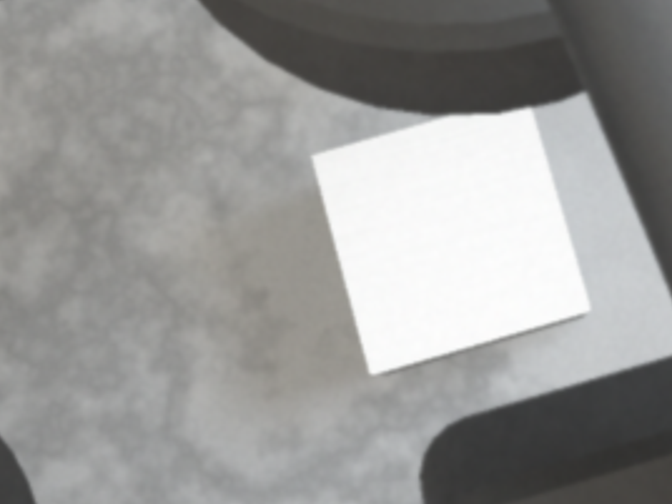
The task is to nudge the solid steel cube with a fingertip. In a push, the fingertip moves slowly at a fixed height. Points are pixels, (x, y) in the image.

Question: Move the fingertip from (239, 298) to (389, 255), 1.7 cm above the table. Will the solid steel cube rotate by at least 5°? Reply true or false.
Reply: false
